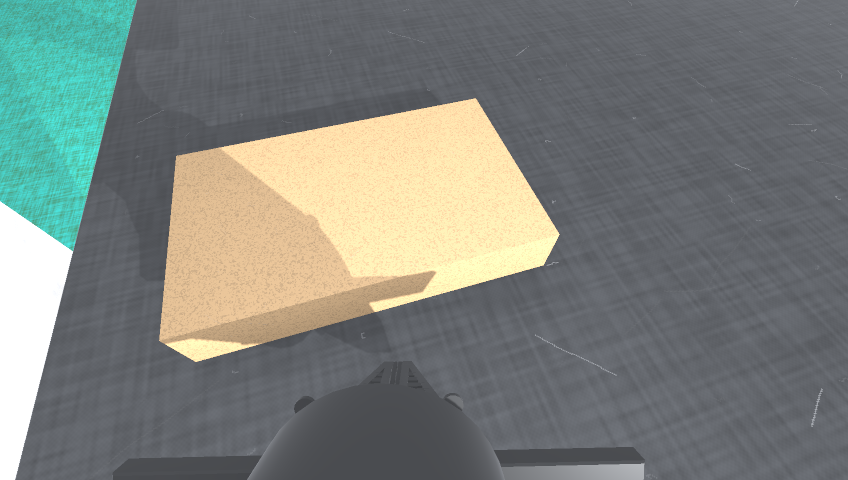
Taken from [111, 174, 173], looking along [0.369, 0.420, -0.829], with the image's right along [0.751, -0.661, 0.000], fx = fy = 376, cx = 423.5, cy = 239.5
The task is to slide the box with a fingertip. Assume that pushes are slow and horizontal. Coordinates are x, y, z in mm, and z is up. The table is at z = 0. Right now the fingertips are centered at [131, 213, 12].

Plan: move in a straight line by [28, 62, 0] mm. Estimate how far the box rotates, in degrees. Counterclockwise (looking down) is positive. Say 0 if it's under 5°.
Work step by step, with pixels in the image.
The push goes from [398, 371] to [364, 242].
In the image, it goes mostly up.
The center of mass is at [357, 209].
The push's line passes through the center of mass.
Pushing up, through the center of mass, slides it with almost no turn.
Answer: 0

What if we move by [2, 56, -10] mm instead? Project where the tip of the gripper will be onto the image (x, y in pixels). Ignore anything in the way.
[332, 288]

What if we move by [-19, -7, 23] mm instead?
[365, 406]

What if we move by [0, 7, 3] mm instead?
[387, 357]

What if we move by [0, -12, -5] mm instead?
[417, 397]
